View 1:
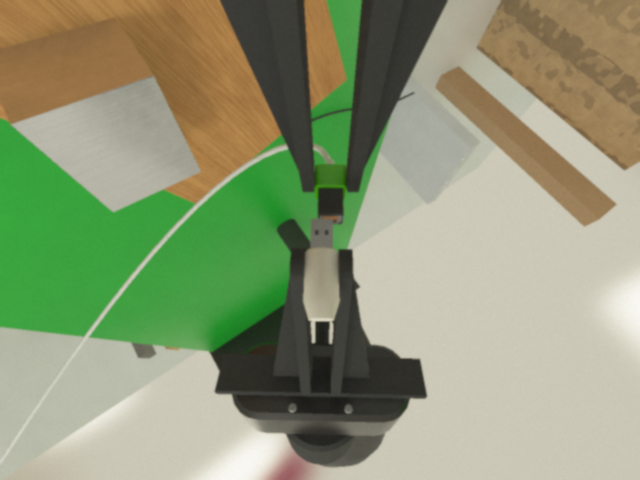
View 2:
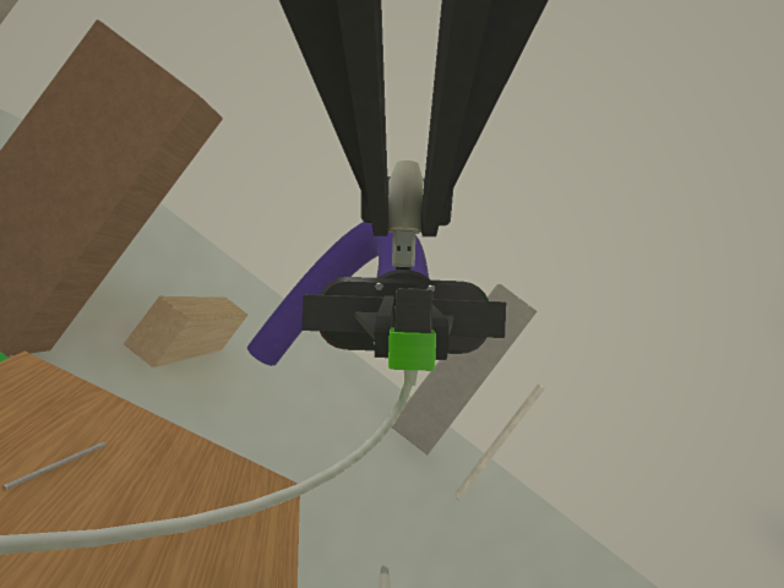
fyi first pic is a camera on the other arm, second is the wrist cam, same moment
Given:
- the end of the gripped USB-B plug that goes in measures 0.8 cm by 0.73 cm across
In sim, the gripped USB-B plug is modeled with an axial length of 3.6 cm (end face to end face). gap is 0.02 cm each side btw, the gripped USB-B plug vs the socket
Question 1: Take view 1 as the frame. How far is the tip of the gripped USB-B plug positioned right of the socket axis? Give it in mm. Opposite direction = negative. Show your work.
Tip at (322, 222), socket at (330, 219)
Gap along the axis ≈ 7.8 mm
Pushed straight in, it lands at (322, 204)
Its miss has a component of 8.4 px left
Scale that way ≈ 2.43 px/mm
Offset = 8.4 / 2.43 = 3.5 mm
Answer: -3.5

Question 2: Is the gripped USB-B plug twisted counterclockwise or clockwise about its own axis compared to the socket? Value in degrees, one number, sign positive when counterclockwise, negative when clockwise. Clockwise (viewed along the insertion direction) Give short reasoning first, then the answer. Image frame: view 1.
Across its tip, its midline runs from (311, 222) to (332, 222)
Matched to the socket, that would run from (311, 222) to (332, 222)
So it's rolled about 0°
Answer: 0

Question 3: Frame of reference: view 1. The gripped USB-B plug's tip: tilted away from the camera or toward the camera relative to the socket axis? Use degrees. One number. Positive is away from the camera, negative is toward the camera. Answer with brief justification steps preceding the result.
If it were straight, the gripped USB-B plug would be seen about 67° from end-on
It's seen about 65° from end-on
Its rear end leans 67 - 65 = 2° toward the camera, so its tip points away from the camera
Answer: 2

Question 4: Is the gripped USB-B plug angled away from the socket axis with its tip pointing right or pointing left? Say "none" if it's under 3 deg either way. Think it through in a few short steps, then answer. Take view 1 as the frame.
Tip at (322, 222)
30 mm back along its center line: (321, 302)
If it were straight, that would be at (321, 302)
The difference has a component of 0.0 px right
At about 2.92 px/mm, that's 0.0 / 2.92 = 0.0 mm
Its rear end leans asin(0.0 / 30) = 0° that way
Answer: none

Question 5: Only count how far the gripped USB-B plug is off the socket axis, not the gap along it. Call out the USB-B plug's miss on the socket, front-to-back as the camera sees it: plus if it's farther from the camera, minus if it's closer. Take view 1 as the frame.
-15.1 mm

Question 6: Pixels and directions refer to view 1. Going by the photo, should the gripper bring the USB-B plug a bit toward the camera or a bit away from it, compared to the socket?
A bit away from the camera, 15.1 mm.
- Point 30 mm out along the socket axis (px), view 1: (330, 288)
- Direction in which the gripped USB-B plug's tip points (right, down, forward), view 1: [0.00, -0.93, 0.37]
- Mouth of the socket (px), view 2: (414, 288)
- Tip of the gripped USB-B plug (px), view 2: (403, 266)
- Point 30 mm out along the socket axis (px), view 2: (417, 191)
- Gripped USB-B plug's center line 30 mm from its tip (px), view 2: (406, 181)
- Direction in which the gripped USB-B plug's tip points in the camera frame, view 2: [-0.04, 1.00, -0.01]
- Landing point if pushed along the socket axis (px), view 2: (402, 288)
